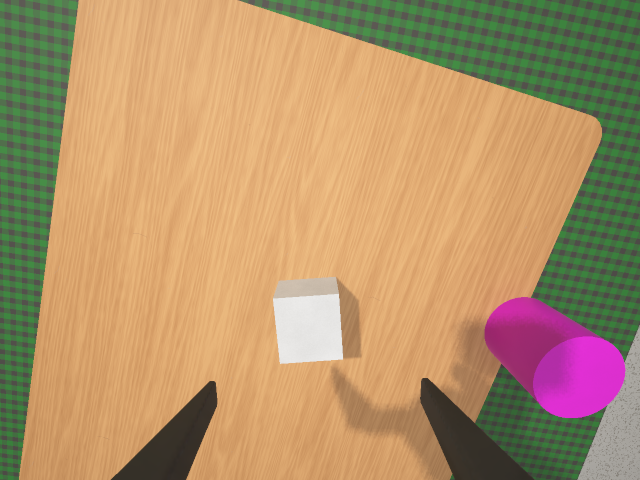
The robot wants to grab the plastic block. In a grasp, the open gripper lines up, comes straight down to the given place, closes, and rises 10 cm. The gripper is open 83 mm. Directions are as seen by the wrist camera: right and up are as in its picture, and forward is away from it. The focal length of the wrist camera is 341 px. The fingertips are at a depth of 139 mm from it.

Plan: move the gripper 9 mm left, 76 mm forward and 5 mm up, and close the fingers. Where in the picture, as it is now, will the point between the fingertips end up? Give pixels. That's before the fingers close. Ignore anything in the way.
(305, 330)

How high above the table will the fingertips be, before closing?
36 mm

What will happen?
The fingers miss it, and close on air.

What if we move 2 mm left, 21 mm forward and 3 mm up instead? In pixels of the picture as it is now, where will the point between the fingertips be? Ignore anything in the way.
(314, 363)

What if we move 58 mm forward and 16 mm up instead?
(319, 317)

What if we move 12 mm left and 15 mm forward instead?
(292, 375)

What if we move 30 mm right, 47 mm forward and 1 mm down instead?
(375, 354)

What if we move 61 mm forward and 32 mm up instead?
(319, 289)

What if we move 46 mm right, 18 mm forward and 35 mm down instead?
(419, 449)

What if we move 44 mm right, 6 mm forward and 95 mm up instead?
(421, 159)
